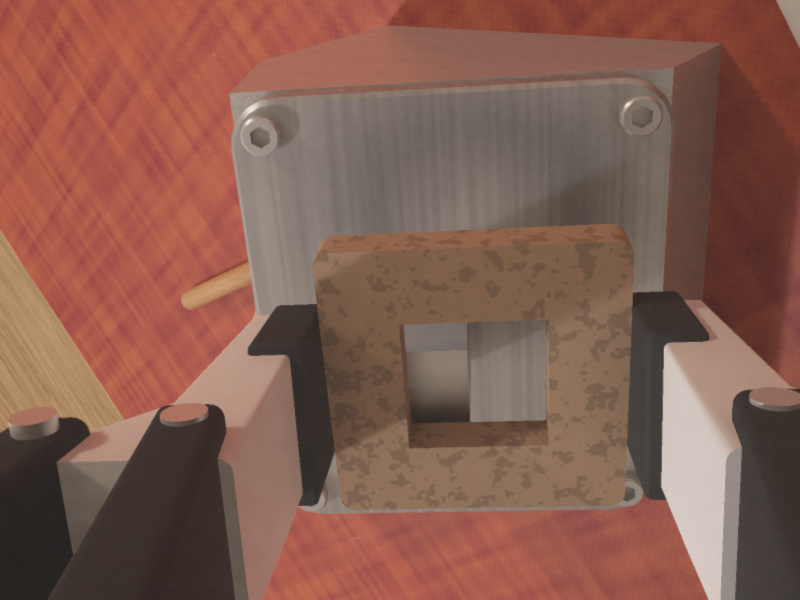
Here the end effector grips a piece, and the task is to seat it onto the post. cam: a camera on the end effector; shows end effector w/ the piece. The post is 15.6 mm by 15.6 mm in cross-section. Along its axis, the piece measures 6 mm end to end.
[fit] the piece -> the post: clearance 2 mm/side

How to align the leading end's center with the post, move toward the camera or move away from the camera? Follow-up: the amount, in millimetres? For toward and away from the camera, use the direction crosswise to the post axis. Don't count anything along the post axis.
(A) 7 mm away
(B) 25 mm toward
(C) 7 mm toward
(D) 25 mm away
A
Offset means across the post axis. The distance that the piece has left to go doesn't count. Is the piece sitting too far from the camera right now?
No
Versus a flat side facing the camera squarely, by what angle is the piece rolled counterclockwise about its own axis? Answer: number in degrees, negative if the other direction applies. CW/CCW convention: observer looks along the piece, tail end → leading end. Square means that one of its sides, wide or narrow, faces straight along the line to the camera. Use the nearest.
1
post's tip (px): (415, 398)
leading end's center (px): (475, 363)
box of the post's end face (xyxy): [358, 350, 471, 444]
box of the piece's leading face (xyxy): [317, 222, 627, 483]
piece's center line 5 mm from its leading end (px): (476, 381)
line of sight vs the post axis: 32°
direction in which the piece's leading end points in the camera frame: [0.07, -0.43, 0.90]
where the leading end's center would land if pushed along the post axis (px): (475, 359)
